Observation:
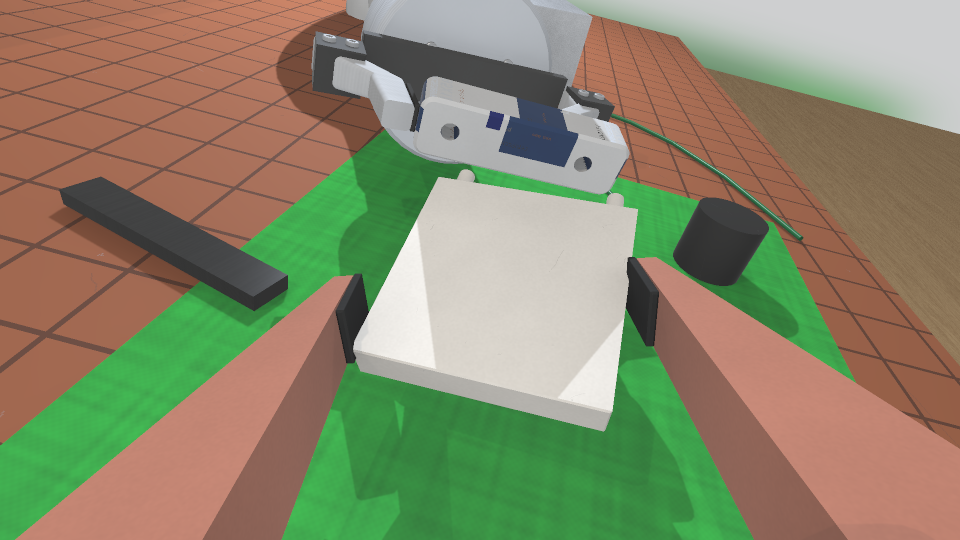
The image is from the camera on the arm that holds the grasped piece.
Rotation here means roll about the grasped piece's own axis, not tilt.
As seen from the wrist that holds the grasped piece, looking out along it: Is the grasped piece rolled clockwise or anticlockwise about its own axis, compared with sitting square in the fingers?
Clockwise
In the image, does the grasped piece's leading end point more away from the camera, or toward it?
Away
